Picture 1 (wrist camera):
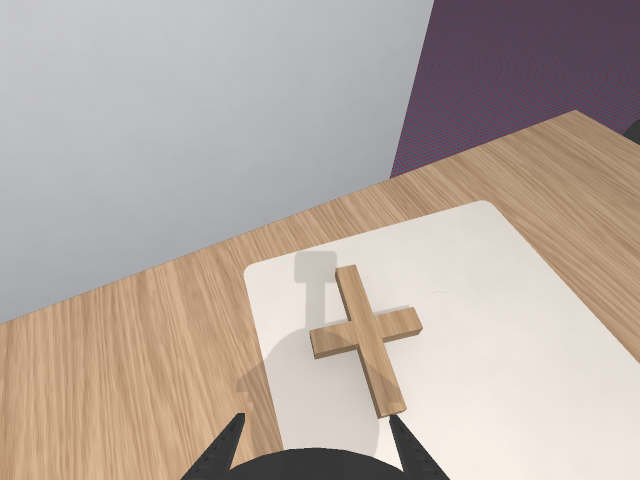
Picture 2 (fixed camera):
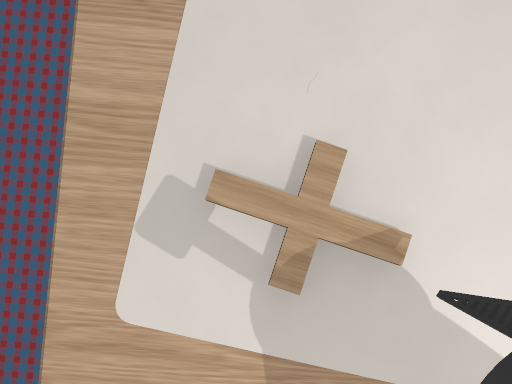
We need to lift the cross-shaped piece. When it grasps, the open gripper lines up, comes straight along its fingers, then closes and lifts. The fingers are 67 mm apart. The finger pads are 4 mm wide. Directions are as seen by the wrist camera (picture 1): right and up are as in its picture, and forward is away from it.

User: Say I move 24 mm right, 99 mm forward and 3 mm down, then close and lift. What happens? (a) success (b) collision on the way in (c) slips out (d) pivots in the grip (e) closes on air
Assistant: a

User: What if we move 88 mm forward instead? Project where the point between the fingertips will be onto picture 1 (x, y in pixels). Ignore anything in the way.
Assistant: (318, 350)

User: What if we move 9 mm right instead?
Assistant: (337, 417)

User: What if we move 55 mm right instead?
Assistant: (436, 417)

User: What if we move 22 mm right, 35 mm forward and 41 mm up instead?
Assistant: (355, 311)

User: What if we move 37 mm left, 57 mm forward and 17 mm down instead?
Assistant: (260, 393)

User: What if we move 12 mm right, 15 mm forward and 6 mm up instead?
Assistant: (340, 389)
